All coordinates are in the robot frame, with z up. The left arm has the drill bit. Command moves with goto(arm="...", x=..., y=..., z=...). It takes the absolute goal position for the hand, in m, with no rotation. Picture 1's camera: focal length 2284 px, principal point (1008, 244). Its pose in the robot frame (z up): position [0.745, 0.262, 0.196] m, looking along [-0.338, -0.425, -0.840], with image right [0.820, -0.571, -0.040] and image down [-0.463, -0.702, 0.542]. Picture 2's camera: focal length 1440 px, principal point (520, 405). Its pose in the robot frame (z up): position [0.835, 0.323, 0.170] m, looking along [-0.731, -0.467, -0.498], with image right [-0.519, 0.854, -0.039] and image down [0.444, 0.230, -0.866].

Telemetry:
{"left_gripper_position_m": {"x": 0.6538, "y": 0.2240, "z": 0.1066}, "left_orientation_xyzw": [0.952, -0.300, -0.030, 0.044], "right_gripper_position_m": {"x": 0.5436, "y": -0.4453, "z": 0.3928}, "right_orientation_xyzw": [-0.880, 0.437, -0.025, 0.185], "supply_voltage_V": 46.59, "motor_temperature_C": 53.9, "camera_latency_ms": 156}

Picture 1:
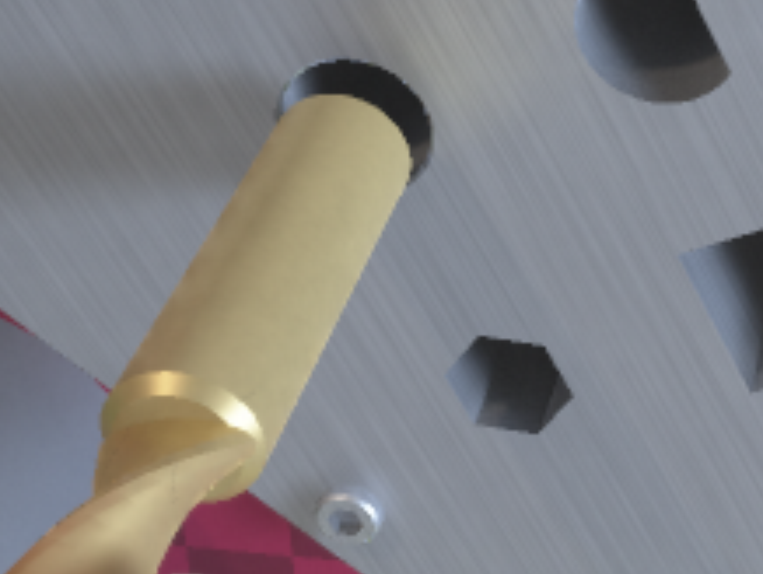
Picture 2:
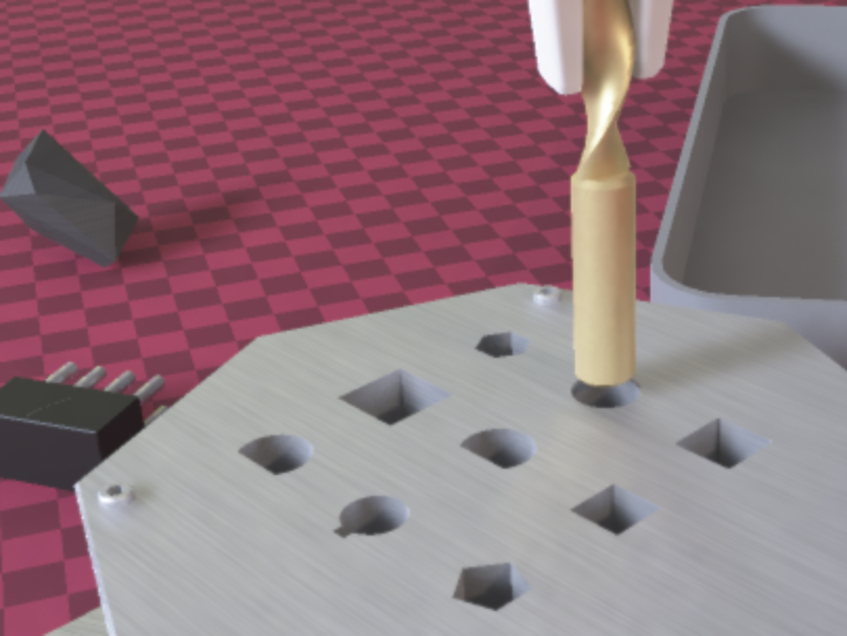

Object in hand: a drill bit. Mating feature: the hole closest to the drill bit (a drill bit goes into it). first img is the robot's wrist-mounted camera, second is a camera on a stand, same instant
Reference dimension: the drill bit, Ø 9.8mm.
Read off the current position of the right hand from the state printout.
{"x": 0.5436, "y": -0.4453, "z": 0.3928}
